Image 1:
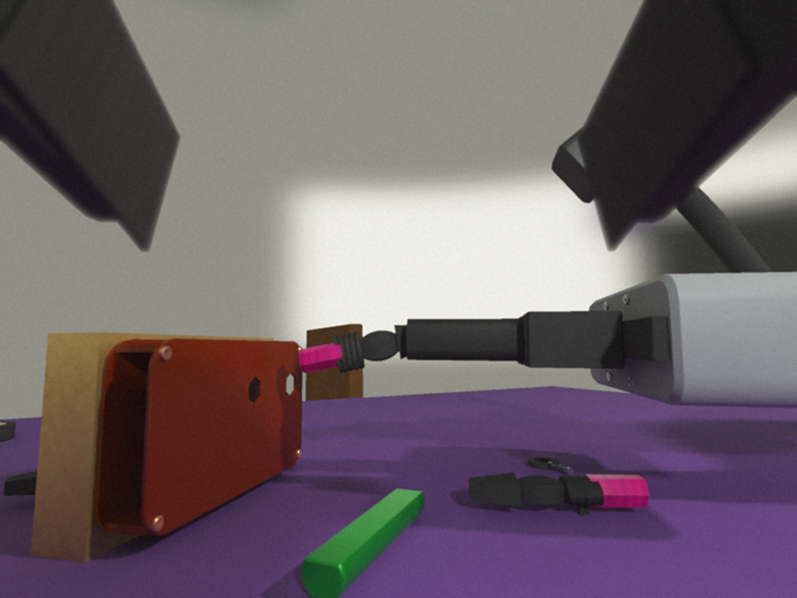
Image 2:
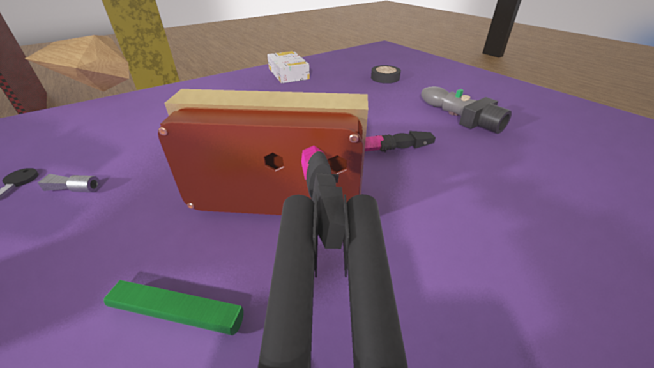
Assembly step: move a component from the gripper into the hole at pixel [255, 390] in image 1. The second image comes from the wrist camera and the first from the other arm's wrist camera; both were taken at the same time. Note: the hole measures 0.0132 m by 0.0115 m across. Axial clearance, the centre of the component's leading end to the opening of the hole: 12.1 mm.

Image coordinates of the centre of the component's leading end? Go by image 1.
[301, 361]

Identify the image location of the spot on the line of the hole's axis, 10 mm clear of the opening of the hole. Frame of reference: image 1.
[274, 390]

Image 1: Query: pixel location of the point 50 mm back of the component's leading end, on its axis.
[394, 342]

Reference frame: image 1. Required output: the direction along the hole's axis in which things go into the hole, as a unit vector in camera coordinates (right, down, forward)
[-0.97, 0.04, 0.24]

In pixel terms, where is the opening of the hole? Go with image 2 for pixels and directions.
[273, 161]

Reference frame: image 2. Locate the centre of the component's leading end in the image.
[312, 156]

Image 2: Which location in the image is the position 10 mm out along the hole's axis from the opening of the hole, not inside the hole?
[270, 171]

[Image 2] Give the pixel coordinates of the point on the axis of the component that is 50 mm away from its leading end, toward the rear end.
[326, 203]

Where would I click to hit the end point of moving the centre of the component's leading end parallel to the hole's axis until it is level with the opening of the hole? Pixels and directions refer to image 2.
[314, 144]

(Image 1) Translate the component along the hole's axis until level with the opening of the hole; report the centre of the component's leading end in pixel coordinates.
[280, 361]

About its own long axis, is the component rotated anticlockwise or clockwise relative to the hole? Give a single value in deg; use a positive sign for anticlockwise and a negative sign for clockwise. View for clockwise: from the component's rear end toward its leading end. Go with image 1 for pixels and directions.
-9

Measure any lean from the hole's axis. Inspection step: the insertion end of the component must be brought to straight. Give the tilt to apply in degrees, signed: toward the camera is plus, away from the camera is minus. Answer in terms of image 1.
-13°

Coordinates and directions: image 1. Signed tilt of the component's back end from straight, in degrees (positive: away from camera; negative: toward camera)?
+13°

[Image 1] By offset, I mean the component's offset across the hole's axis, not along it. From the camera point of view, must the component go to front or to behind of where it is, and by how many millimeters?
To front, 24 mm

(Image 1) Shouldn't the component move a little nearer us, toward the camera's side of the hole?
Yes
